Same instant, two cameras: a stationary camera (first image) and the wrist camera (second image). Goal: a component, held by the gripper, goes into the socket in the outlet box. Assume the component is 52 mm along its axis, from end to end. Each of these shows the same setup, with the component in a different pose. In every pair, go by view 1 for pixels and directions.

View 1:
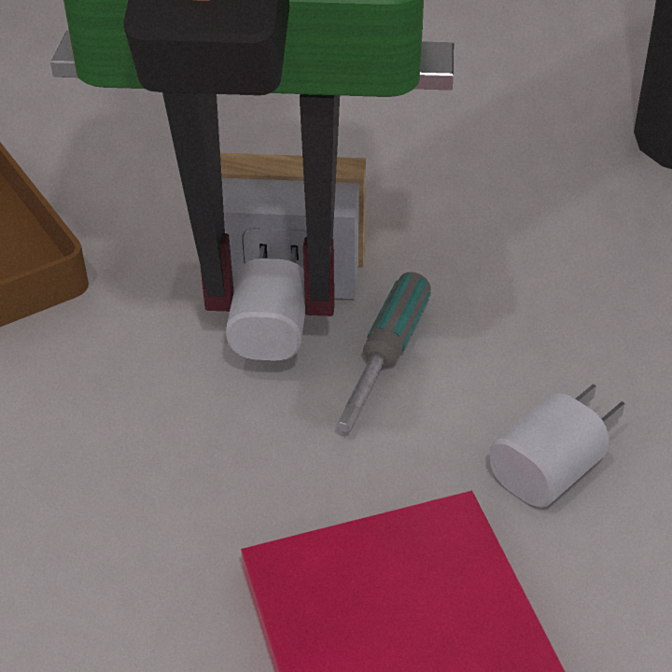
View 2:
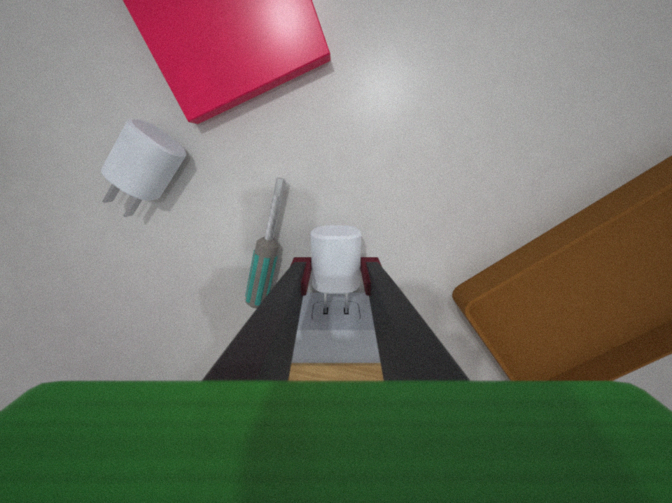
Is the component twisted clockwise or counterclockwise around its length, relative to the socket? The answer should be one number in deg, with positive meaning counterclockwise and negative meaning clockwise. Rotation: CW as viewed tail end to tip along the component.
0.0

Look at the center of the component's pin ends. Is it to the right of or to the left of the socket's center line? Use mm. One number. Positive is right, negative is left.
0

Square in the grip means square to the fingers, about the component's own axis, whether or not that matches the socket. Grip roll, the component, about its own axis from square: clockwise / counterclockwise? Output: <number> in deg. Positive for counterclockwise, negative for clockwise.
0.0

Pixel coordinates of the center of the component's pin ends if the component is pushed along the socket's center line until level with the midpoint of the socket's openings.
[279, 252]

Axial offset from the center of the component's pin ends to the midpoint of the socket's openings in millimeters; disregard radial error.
0 mm

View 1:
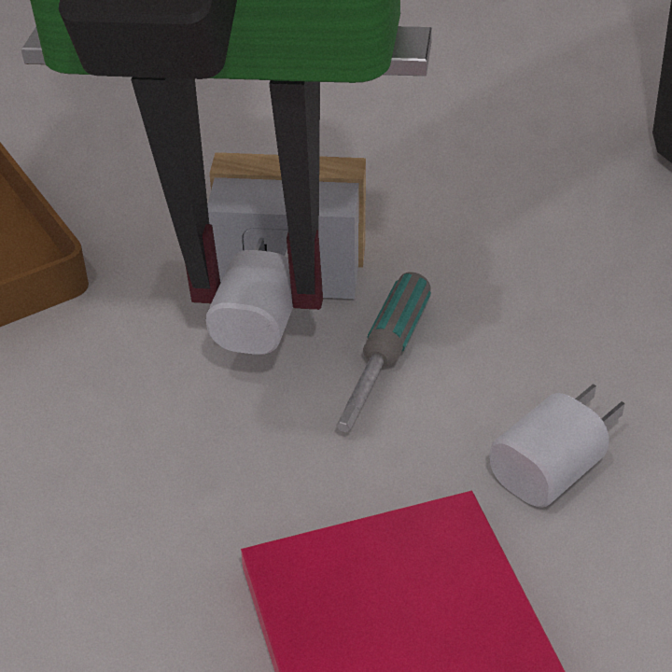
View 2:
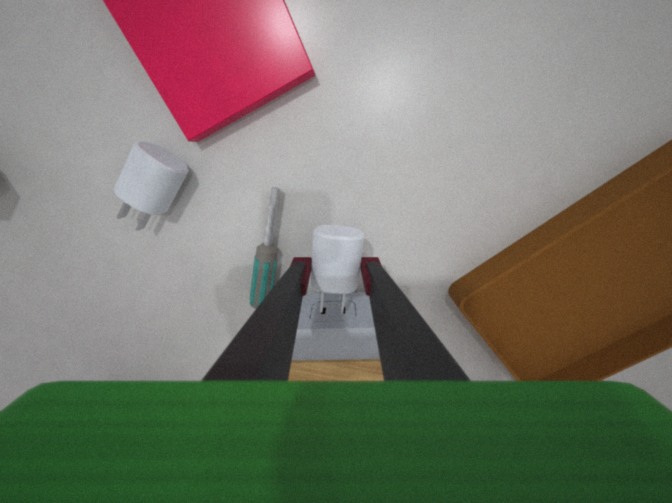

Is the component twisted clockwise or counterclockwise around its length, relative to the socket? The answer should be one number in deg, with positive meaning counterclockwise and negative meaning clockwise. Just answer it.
2.0

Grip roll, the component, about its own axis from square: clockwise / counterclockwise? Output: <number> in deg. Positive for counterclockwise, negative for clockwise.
0.0

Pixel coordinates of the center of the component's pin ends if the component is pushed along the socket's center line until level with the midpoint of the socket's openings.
[279, 237]

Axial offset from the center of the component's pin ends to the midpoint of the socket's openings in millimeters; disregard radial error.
5 mm

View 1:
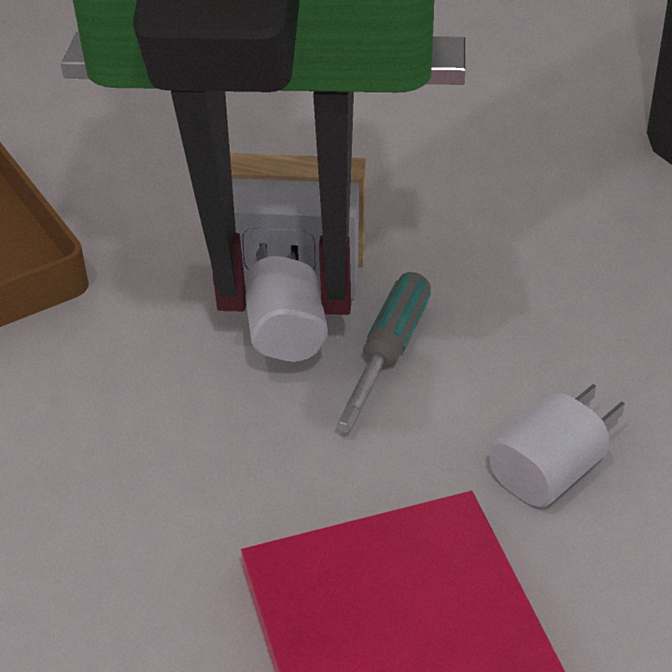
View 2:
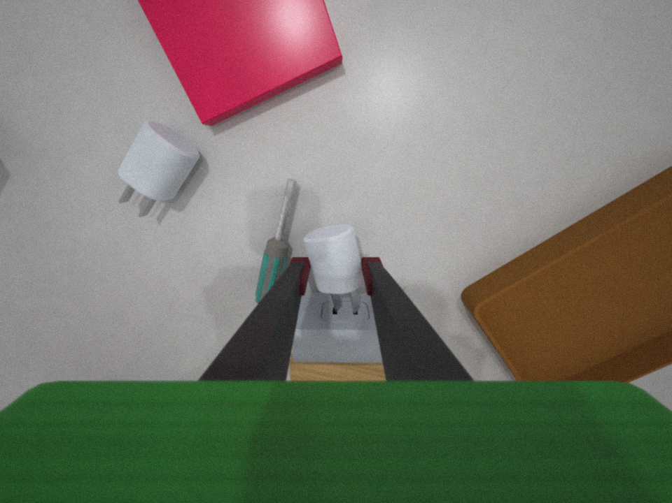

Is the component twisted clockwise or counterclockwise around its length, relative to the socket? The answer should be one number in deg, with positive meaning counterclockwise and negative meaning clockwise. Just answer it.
-26.6

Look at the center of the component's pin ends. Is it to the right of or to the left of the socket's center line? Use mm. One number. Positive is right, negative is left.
-2

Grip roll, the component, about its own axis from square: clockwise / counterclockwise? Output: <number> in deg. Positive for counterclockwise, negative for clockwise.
-27.7

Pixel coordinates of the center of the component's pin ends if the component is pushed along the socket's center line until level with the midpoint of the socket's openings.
[275, 249]

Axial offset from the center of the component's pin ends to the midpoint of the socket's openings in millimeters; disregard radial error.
2 mm
